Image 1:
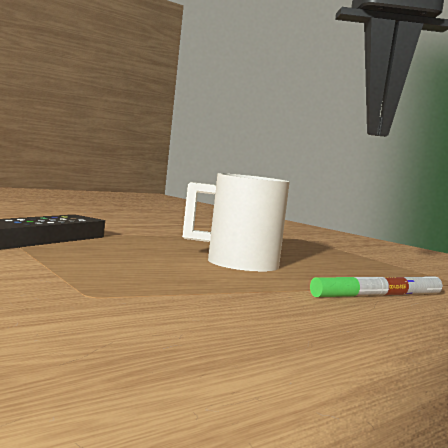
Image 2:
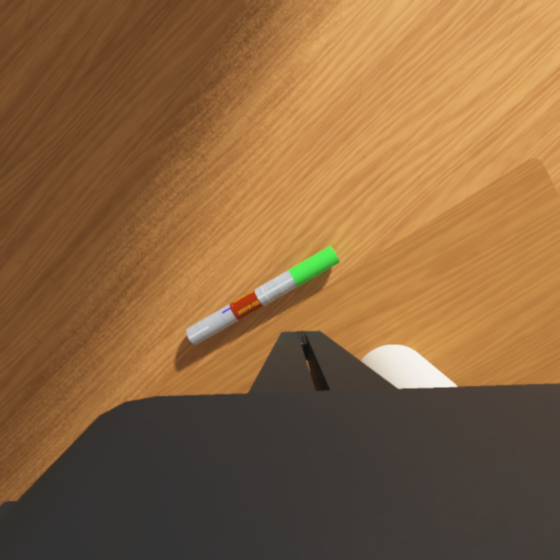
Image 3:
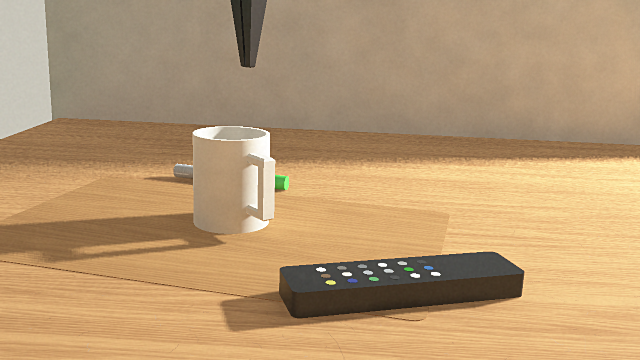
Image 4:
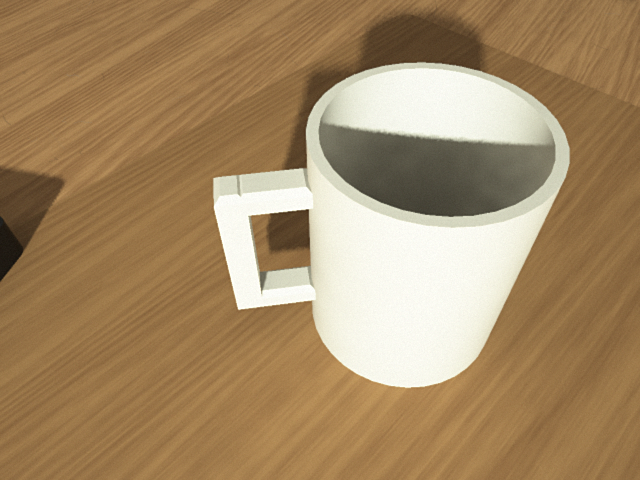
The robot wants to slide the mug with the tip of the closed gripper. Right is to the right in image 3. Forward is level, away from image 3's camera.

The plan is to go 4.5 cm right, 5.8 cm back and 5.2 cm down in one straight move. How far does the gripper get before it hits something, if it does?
All the way
